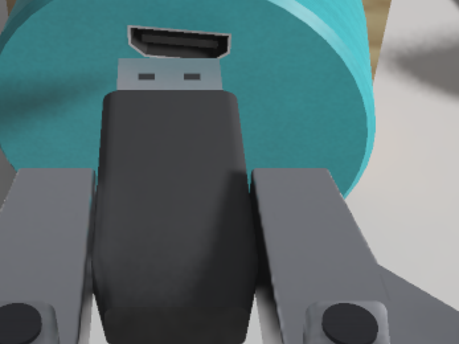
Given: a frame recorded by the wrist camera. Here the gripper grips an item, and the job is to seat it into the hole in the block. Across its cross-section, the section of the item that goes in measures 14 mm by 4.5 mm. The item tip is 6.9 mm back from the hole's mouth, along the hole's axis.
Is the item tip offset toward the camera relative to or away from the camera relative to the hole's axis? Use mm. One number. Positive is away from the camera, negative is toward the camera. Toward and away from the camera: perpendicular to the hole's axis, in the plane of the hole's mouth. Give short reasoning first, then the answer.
Tip at (168, 70), hole at (178, 44)
Gap along the axis ≈ 6.9 mm
Pushed straight in, it lands at (174, 40)
Its miss has a component of 3.5 px toward the camera
Scale that way ≈ 5.31 px/mm
Offset = 3.5 / 5.31 = 0.7 mm
=> -0.7
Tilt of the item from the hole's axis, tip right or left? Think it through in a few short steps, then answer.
Tip at (168, 70)
30 mm back along its center line: (173, 236)
If it were straight, that would be at (134, 240)
The difference has a component of 37.1 px right
At about 8.94 px/mm, that's 37.1 / 8.94 = 4.1 mm
Its tail end leans asin(4.1 / 30) = 8° that way, so its tip points left
=> left
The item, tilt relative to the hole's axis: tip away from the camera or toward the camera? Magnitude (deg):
3 degrees away
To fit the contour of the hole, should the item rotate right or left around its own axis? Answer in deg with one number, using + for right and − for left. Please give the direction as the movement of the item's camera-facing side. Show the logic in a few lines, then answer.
Across its tip, its midline runs from (118, 70) to (218, 70)
Matched to the hole, that would run from (118, 70) to (218, 70)
So it's rolled about 0°
=> 0
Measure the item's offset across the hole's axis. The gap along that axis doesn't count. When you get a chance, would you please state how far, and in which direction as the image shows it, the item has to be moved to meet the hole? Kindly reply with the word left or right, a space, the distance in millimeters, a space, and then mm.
right 0.8 mm
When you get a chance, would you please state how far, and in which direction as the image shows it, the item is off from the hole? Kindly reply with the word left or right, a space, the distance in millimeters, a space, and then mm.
left 0.8 mm
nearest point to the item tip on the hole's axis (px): (173, 74)
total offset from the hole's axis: 1.0 mm
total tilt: 8 degrees
